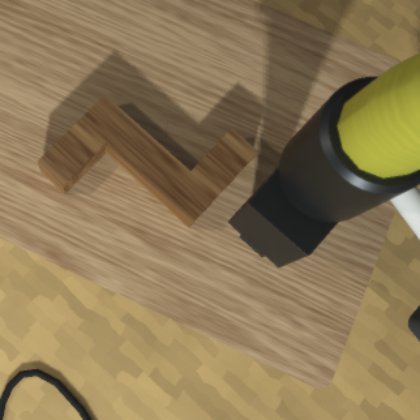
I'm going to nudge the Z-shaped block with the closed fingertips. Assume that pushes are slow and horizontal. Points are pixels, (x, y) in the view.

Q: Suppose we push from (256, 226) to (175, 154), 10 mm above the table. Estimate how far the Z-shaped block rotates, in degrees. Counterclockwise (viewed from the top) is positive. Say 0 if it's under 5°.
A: 9
